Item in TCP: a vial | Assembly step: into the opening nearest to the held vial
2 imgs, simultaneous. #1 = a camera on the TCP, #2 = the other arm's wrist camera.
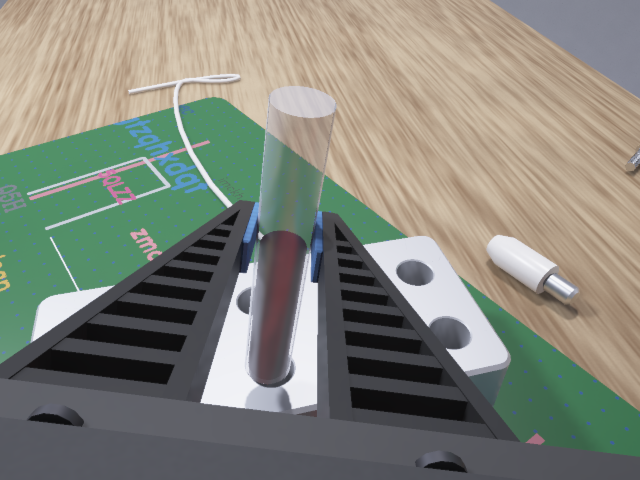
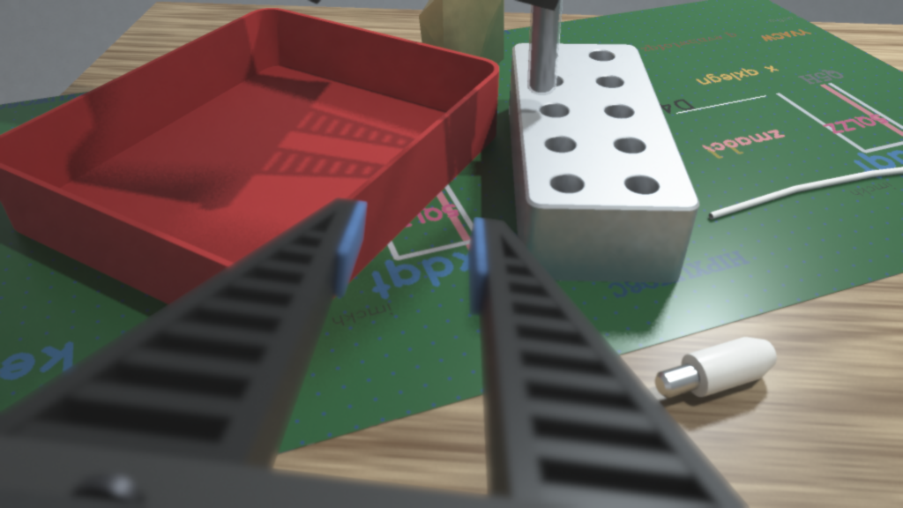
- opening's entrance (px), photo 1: (272, 368)
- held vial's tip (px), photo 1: (267, 366)
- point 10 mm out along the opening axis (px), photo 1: (271, 347)
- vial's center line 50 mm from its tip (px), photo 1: (284, 236)
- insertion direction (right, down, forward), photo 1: [0.00, 0.77, 0.63]
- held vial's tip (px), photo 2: (541, 87)
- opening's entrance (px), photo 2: (554, 110)
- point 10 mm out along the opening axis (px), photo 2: (556, 90)
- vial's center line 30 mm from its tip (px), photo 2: (545, 29)
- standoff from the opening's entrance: 10.1 mm
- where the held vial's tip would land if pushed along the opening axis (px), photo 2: (539, 107)
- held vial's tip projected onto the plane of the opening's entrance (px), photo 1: (268, 387)
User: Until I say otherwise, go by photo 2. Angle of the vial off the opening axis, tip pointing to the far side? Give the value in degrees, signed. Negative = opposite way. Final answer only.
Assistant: 7.5
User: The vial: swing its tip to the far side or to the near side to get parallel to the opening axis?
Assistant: near side
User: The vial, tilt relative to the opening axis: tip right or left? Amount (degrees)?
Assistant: right, 1.3 degrees
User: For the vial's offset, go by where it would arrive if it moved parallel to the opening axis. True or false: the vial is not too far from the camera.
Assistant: False
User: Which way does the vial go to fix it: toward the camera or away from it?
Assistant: Toward the camera, 1.6 mm.
